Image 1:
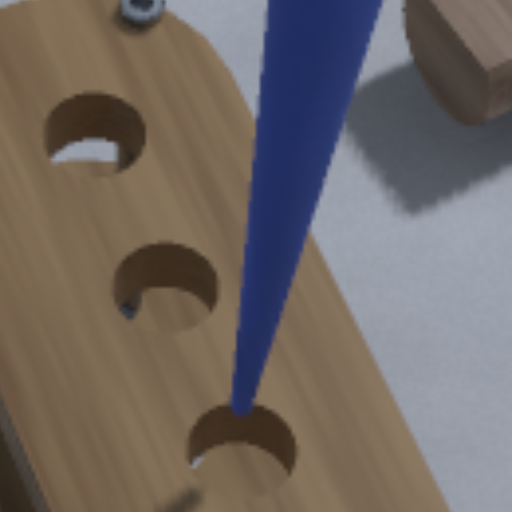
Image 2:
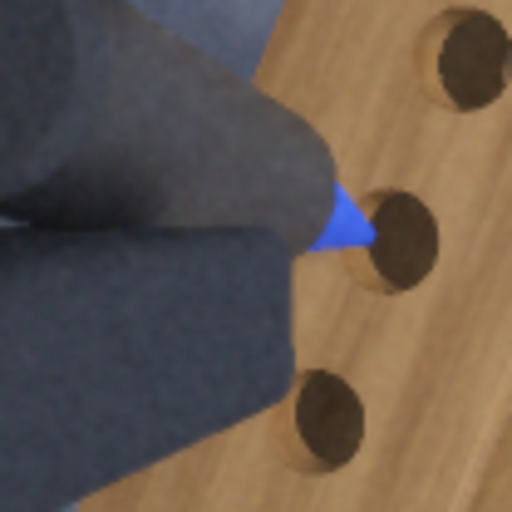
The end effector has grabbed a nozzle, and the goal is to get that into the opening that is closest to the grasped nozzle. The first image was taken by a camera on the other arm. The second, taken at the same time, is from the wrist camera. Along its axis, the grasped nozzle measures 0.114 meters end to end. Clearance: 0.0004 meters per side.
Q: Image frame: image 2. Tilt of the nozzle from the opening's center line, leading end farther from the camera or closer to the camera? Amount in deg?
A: farther, 13°
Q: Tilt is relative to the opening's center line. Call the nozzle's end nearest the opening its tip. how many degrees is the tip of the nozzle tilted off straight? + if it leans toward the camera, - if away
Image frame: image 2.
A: -13°
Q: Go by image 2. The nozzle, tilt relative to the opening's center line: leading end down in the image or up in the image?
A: down
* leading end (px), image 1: (240, 407)
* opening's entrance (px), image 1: (241, 450)
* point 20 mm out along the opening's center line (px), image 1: (252, 334)
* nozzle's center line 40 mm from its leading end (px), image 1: (312, 58)
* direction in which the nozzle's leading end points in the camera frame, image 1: [-0.11, 0.61, 0.78]
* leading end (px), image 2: (365, 235)
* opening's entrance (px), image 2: (388, 241)
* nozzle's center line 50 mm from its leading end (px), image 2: (259, 190)
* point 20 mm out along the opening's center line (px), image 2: (305, 247)
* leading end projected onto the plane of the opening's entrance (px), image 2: (390, 233)
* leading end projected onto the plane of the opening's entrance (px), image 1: (237, 443)
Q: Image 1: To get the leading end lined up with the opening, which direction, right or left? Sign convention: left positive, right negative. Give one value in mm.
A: -0.5
